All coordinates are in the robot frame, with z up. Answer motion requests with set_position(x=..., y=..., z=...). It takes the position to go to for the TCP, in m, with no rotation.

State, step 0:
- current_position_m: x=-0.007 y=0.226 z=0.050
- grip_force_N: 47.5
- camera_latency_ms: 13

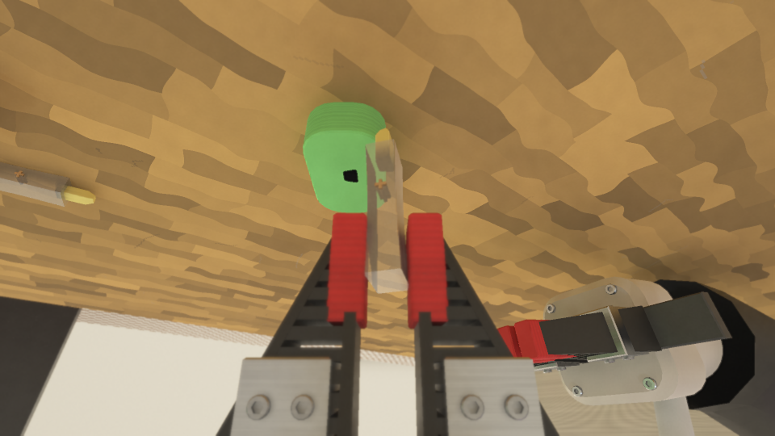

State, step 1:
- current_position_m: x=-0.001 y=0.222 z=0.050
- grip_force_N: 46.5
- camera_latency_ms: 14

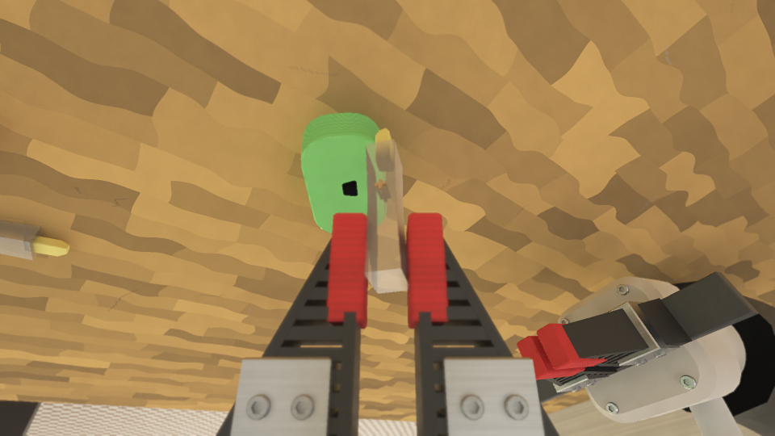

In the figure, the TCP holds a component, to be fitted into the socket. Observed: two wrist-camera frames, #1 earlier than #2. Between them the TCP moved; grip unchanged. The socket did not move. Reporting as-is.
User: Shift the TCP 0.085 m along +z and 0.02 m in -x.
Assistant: set_position(x=-0.021, y=0.222, z=0.135)
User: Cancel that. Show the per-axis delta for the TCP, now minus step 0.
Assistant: x=0.006 y=-0.004 z=0.000
